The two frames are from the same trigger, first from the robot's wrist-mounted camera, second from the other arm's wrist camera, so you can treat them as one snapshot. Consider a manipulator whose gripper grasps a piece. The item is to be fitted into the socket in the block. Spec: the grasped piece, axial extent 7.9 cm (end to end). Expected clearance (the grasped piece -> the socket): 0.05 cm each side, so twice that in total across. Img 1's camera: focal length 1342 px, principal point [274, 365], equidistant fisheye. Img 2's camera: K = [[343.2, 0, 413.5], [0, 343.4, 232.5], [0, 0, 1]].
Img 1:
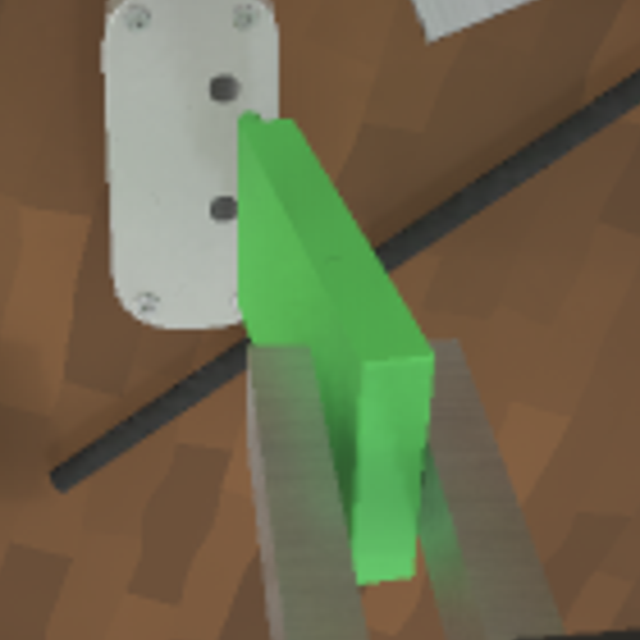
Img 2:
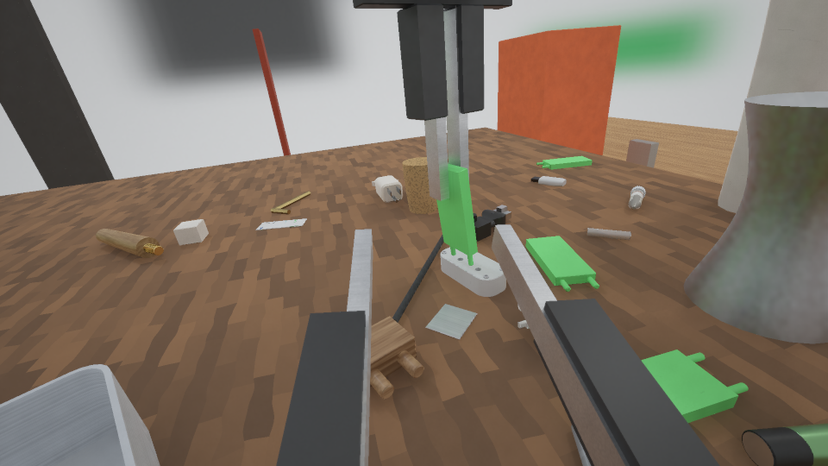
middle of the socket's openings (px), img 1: [224, 150]
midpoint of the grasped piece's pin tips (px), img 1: [248, 182]
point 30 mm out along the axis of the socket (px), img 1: [235, 236]
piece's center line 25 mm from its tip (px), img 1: [283, 254]
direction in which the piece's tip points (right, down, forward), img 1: [-0.22, -0.53, 0.82]
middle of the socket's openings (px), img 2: [469, 264]
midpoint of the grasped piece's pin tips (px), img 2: [462, 259]
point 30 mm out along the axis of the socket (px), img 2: [468, 230]
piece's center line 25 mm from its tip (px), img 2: [458, 233]
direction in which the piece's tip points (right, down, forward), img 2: [0.19, 0.85, 0.48]
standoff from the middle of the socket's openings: 4 mm
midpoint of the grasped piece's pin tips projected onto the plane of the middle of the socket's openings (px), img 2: [462, 263]
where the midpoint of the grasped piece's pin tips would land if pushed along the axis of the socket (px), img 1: [246, 172]
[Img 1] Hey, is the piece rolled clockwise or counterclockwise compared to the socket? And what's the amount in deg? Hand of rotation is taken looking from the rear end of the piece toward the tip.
0 degrees
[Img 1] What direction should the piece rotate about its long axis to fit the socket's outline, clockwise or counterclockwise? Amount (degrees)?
0 degrees
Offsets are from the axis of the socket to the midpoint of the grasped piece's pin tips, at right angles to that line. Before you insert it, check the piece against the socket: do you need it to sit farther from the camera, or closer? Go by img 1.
Closer
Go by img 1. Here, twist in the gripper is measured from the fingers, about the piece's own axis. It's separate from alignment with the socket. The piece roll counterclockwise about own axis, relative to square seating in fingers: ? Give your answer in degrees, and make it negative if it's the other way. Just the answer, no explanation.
0
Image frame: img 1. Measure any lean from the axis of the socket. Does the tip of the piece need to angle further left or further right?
Further right
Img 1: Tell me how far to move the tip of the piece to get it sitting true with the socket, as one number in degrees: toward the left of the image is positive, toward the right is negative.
-7°
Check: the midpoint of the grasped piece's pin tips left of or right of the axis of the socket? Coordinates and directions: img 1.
right
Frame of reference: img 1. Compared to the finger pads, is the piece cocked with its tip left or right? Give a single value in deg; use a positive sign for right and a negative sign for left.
-7
